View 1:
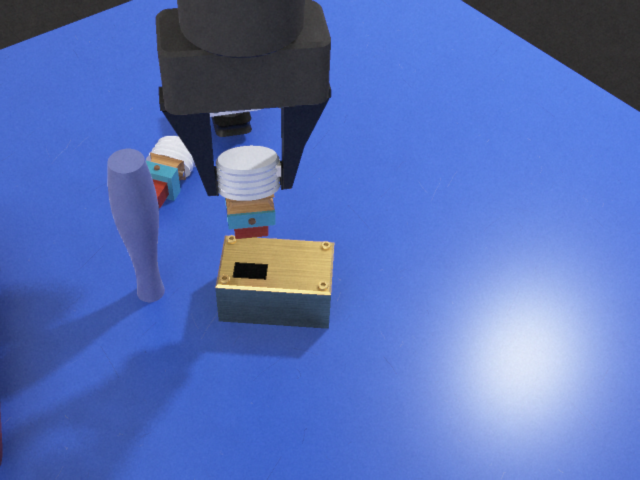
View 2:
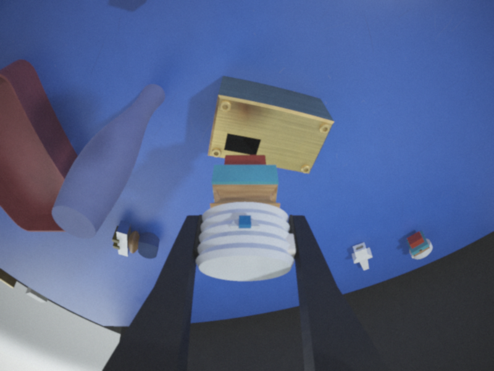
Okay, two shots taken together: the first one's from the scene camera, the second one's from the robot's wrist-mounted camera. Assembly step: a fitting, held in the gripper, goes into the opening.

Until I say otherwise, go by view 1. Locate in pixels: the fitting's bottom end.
(250, 230)

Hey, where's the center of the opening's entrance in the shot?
(250, 270)

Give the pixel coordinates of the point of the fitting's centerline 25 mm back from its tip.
(249, 203)

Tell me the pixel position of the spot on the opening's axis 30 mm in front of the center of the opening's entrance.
(249, 240)

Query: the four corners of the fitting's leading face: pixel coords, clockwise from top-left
(234, 225), (265, 222), (267, 236), (236, 239)

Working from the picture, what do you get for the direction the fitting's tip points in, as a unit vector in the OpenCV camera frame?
[-0.03, 0.67, 0.74]

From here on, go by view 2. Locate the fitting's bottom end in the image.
(245, 163)

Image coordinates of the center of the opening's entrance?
(242, 144)

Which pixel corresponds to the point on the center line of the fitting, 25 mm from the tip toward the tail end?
(245, 196)

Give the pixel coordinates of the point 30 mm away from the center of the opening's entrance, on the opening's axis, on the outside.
(241, 174)

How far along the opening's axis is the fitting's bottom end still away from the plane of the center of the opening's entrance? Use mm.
30 mm

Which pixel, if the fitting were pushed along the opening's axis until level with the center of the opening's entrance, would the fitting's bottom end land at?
(245, 134)

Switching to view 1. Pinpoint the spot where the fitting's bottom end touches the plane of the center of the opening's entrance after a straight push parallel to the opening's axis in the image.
(252, 261)

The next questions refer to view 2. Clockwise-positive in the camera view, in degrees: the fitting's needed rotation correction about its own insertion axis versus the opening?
12.6°

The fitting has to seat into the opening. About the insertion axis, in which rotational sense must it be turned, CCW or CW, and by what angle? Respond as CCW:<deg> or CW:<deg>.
CW:12.6

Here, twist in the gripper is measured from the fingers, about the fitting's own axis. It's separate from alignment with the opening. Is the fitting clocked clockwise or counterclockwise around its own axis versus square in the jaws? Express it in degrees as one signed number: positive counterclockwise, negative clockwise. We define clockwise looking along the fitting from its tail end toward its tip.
0.0

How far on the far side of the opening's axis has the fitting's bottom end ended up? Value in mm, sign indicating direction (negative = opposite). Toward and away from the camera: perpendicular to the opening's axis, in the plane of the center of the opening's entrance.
-8

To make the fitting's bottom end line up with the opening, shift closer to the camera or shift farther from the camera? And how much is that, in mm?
8 mm farther
